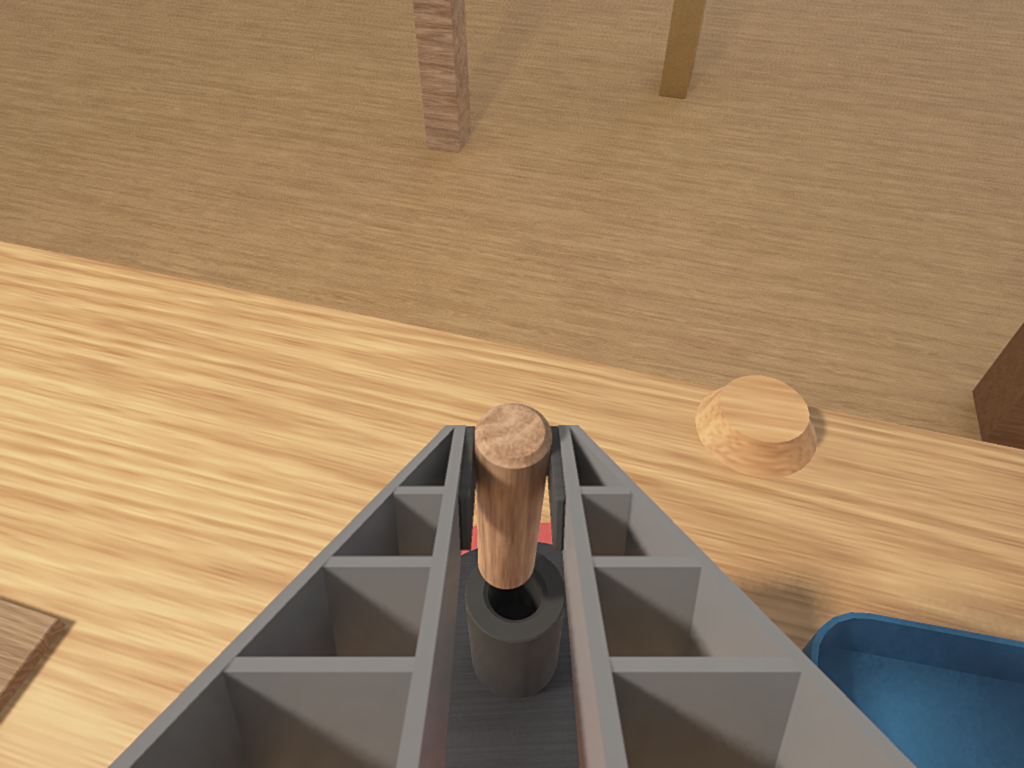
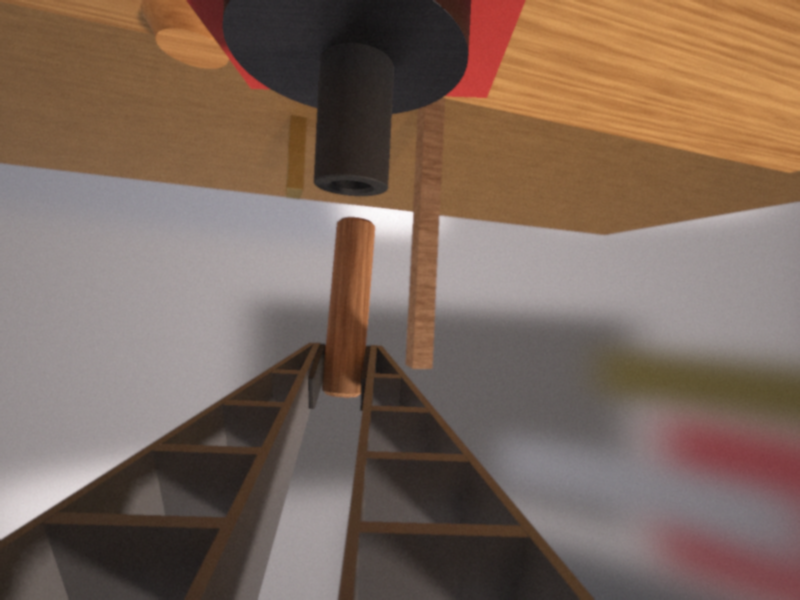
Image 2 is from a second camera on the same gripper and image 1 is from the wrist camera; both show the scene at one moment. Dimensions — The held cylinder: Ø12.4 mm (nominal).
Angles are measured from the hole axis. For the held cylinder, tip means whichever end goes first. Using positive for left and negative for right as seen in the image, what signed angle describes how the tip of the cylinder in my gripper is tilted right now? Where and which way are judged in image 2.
-2°
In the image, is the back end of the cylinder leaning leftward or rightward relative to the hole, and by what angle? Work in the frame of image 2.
Leftward, 2°
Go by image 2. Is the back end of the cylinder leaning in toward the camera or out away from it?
toward
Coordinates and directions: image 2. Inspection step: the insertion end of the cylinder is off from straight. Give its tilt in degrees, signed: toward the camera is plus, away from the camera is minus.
-5°
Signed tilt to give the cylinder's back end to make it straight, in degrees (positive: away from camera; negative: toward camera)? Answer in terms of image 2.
+5°
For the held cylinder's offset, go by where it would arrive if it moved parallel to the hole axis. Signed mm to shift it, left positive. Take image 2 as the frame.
2.2 mm
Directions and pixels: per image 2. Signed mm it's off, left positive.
-2.2 mm
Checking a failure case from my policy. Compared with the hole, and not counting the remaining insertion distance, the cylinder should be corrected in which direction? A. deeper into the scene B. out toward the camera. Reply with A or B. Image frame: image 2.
B
